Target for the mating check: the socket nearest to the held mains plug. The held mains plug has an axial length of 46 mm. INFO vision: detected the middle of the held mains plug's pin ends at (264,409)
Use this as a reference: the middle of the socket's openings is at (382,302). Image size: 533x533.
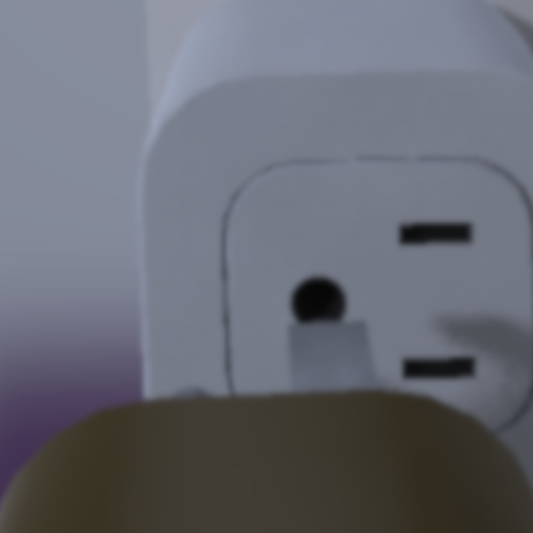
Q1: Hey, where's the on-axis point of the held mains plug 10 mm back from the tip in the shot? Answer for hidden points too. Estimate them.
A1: (267,497)

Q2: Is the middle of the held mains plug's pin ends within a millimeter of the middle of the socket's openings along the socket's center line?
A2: no

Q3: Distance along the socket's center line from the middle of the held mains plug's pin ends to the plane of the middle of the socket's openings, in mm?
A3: 13 mm

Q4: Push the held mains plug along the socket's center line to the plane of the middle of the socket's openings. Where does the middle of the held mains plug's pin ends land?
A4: (269,319)

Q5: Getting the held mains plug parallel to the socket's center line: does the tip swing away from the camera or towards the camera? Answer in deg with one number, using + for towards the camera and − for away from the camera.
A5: 1

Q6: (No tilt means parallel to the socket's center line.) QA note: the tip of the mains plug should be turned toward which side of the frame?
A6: Right

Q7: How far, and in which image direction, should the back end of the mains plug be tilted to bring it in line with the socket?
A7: 3° to the left

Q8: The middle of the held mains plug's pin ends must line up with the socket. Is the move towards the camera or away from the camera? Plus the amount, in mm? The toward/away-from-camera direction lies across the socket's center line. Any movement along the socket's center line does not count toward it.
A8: towards, 1 mm

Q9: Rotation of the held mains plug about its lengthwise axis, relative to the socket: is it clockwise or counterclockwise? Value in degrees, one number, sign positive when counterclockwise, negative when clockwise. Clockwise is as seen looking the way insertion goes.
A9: -1

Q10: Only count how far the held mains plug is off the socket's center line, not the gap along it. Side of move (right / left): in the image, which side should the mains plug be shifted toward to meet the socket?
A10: Right

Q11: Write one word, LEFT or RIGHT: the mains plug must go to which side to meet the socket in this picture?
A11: RIGHT
